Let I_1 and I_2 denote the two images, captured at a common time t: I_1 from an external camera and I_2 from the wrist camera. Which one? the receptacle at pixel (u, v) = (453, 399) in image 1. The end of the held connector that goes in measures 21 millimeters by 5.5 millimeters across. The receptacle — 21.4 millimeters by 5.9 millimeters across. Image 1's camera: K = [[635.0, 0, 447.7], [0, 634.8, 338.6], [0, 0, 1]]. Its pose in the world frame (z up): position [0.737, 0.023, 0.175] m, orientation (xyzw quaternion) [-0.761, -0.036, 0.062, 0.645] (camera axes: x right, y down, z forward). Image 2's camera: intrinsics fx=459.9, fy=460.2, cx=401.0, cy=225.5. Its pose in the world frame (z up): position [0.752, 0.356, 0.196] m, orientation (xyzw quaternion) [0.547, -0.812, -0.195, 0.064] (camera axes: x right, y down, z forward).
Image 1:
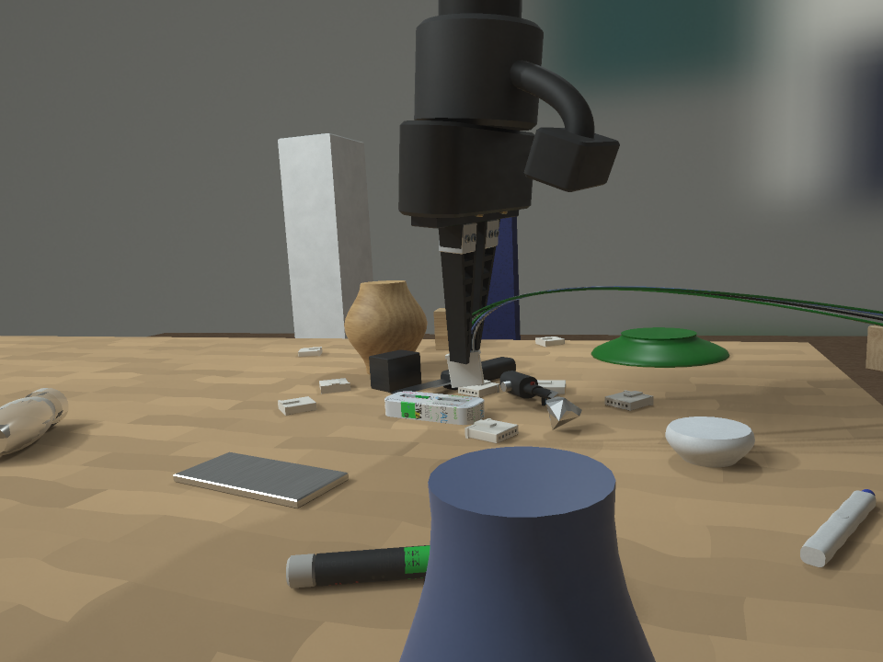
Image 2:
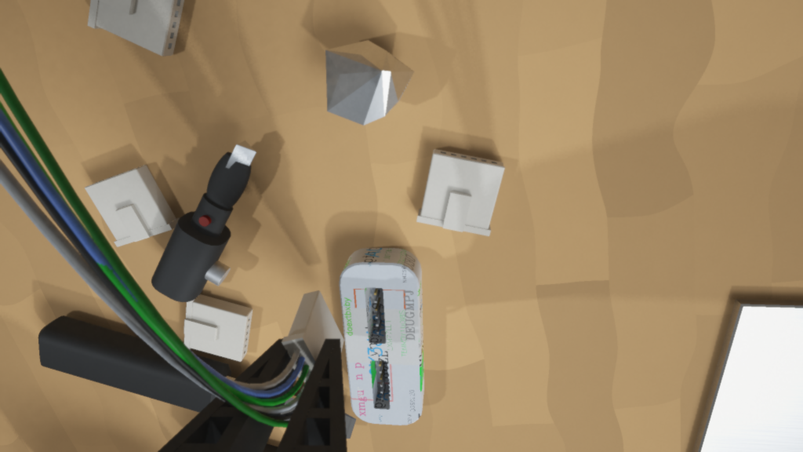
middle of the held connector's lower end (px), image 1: (468, 385)
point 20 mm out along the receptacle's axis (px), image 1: (451, 369)
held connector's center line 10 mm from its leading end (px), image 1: (465, 370)
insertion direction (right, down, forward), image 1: [0.05, 0.99, 0.16]
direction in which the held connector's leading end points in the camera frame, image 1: [0.17, 0.97, 0.16]
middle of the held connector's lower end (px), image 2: (324, 317)
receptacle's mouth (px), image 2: (375, 316)
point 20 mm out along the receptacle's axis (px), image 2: (364, 356)
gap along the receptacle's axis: 6 mm
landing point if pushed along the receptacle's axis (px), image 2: (329, 306)
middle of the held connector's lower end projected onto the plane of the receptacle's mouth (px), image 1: (468, 394)

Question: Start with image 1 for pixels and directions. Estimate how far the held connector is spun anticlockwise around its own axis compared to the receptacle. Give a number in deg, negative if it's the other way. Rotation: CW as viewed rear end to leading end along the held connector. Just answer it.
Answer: 15

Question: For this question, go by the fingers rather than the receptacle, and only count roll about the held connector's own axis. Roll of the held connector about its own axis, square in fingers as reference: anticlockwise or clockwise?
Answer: anticlockwise

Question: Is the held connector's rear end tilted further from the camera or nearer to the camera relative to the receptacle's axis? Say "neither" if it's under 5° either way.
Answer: neither

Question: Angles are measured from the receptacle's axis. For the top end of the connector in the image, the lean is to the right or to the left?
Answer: left

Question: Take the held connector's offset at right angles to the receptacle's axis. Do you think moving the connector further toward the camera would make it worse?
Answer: No

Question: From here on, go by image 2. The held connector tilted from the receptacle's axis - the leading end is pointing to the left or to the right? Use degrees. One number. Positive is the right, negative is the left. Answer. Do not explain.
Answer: -5

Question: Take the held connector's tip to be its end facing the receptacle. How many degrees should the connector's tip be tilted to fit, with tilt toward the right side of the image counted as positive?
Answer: 5°
